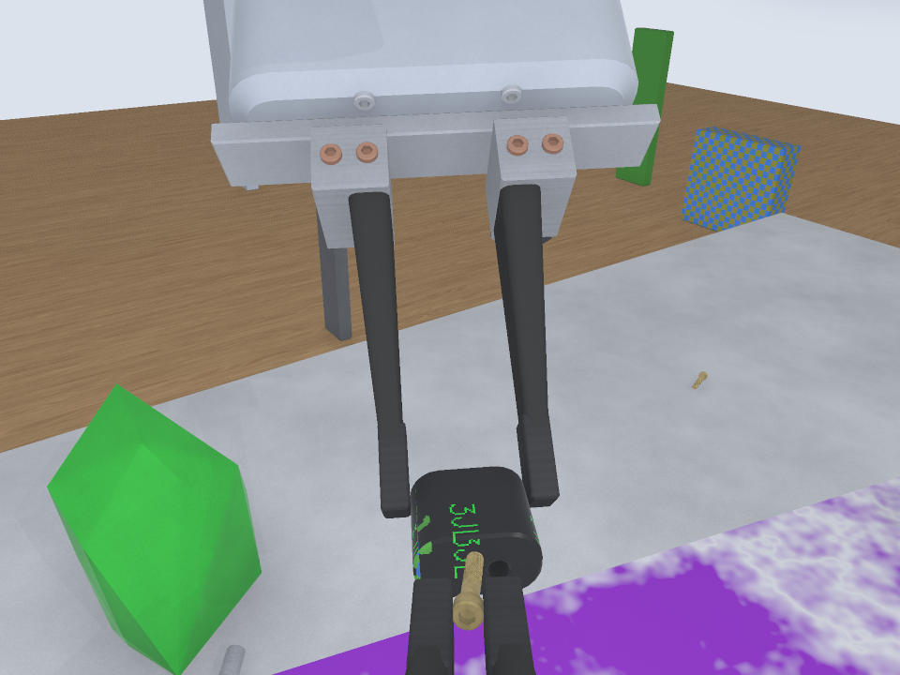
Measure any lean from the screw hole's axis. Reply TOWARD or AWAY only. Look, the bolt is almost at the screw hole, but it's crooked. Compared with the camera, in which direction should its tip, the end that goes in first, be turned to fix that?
TOWARD
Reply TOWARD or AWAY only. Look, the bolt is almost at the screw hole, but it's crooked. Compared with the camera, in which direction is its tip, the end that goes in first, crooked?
AWAY
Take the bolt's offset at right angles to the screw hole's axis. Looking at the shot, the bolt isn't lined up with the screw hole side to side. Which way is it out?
Left
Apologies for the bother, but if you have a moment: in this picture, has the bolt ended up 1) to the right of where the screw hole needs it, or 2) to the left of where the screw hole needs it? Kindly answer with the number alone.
2
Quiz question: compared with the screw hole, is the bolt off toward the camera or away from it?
Toward it
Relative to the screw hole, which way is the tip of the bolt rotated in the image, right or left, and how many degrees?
Right, 8 degrees
